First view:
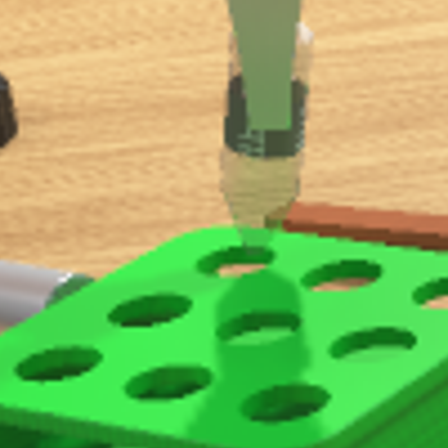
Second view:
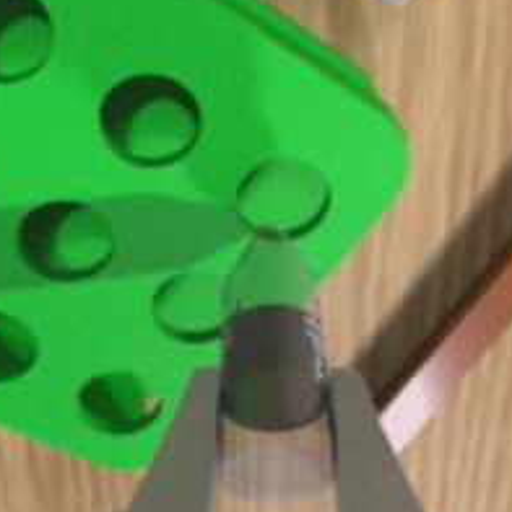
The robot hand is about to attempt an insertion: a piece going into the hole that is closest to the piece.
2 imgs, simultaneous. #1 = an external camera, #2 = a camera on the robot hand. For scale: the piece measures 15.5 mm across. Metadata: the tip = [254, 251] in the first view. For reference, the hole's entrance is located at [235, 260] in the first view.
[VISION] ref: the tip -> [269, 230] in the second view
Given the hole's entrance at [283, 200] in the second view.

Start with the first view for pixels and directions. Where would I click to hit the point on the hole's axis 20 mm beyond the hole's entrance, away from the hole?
[219, 166]

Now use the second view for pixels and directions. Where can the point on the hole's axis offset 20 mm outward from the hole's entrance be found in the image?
[299, 264]

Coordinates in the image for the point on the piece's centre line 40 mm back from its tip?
[276, 431]

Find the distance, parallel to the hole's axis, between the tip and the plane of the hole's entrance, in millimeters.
2.5 mm

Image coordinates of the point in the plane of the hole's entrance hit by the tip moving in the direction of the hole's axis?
[267, 223]

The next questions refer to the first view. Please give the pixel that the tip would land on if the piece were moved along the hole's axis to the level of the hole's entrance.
[256, 262]

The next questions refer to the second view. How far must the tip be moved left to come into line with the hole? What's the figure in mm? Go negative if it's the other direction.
-3.5

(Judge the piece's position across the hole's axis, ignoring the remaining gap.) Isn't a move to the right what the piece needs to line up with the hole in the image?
Yes

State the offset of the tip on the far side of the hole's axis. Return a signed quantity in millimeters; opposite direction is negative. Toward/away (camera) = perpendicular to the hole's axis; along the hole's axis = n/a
+3.7

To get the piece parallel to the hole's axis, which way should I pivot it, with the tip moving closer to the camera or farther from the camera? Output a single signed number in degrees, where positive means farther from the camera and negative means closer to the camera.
+11.7

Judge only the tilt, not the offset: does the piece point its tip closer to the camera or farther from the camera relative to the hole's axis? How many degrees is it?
closer, 11.7°

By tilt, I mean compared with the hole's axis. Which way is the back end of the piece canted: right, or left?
It's canted left.

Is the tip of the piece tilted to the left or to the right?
The tip is tilted to the right.

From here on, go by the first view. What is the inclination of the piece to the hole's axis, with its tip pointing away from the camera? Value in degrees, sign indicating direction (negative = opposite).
+6.2
